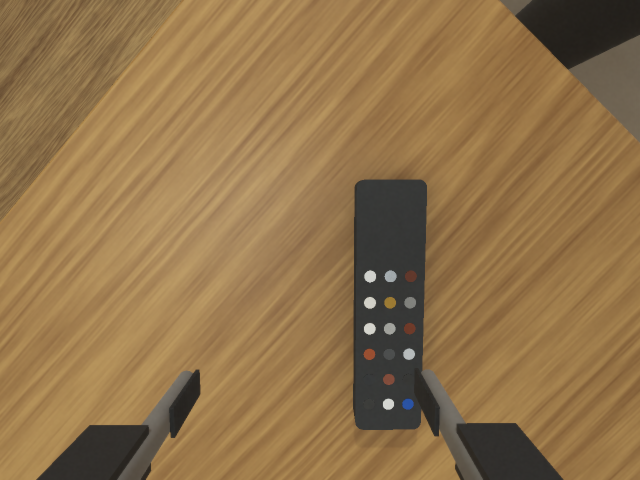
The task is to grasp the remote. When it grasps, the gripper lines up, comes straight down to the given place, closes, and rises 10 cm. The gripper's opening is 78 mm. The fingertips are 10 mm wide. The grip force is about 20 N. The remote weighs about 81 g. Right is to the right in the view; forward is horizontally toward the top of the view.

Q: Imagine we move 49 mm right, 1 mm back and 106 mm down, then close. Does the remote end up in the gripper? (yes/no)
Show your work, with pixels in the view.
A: Open fingertips: (328, 304) and (454, 303)
Their height above the table: 7 mm
Way in: clear.
The fingers overlap it by 9 mm from their tips.
Width at the pads: 40 mm
Once gripped, the pads press on it head-on.
Weight: about 81 g
Center of mass: (387, 305), 1 mm horizontally from the middle of where it's gripped
The pads can hold that.
Answer: yes

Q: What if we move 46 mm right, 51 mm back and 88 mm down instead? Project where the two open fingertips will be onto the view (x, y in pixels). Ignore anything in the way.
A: (323, 395) and (455, 395)

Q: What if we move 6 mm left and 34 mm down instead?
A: (208, 346) and (382, 345)

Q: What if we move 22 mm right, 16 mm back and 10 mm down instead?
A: (265, 408) and (463, 406)

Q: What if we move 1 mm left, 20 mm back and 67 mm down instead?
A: (236, 359) and (383, 358)

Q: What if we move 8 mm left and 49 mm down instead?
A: (212, 335) and (374, 334)

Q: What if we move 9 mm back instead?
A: (201, 403) and (413, 402)

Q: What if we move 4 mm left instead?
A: (189, 381) and (402, 380)

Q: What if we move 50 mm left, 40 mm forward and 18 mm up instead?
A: (18, 285) and (270, 284)
